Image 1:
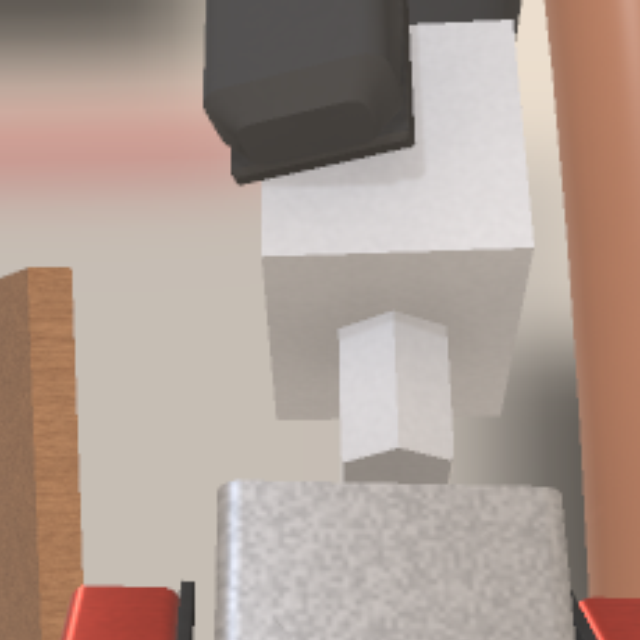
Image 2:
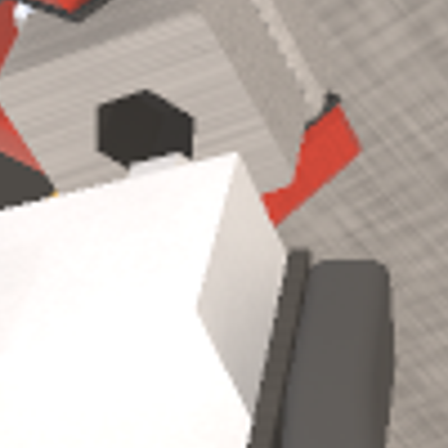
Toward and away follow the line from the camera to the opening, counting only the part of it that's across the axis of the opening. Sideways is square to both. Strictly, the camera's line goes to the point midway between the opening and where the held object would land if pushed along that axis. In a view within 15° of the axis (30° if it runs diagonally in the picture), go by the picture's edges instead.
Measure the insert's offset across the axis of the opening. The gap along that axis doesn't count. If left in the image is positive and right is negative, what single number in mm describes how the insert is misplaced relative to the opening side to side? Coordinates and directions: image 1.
-2.0 mm
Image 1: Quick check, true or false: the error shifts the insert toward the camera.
False
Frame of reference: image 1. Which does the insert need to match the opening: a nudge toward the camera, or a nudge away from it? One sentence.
It needs a nudge toward the camera.
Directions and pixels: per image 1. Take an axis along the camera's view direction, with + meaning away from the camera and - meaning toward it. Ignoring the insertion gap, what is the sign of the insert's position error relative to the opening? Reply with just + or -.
+
